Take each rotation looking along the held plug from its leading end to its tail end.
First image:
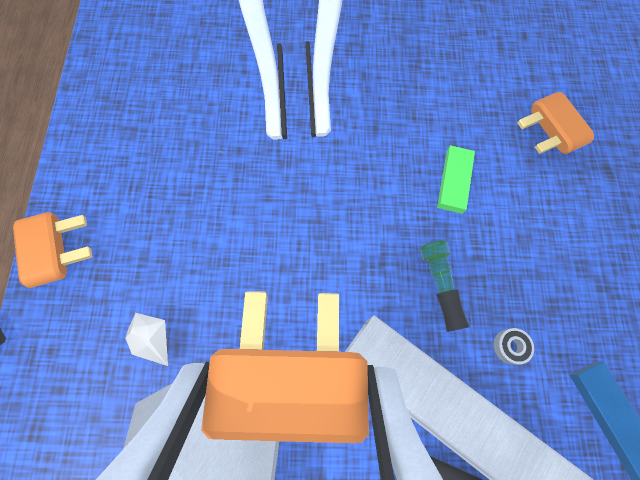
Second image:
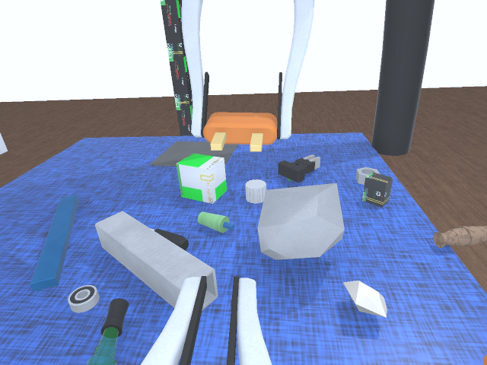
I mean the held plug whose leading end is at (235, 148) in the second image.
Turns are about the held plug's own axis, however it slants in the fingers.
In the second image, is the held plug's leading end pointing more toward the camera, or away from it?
Toward
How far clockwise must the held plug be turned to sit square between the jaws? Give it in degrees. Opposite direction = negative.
0
